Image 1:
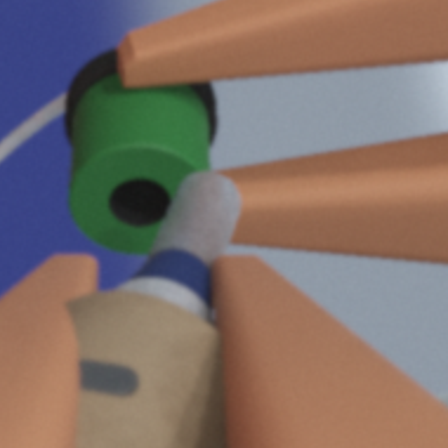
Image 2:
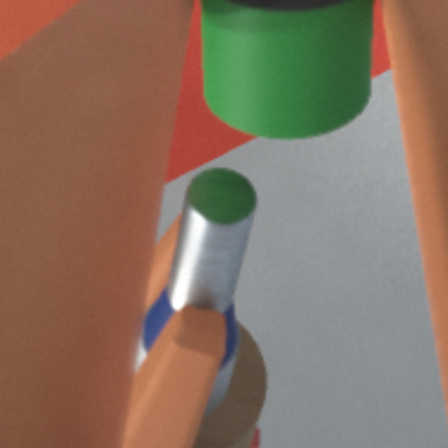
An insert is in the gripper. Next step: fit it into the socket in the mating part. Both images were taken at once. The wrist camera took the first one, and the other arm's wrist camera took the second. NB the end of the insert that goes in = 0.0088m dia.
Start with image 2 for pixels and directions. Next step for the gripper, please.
Tilt the insert's rear end 9° right and 13° towards the camera, pivoting on its leading end. Move the insert 8.2 mm right and 9.1 mm away from the camera. Then slide it straight in.
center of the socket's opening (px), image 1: (140, 203)
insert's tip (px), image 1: (209, 199)
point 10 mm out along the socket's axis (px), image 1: (139, 249)
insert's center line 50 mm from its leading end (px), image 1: (116, 432)
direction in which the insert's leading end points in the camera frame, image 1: [0.22, -0.48, 0.85]
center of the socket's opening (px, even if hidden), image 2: (287, 89)
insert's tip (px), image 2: (222, 195)
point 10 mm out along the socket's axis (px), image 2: (287, 153)
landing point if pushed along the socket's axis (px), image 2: (220, 136)
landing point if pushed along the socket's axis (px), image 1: (207, 158)
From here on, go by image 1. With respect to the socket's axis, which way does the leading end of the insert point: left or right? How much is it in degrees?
right, 13°
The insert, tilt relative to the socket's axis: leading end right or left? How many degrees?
right, 13°
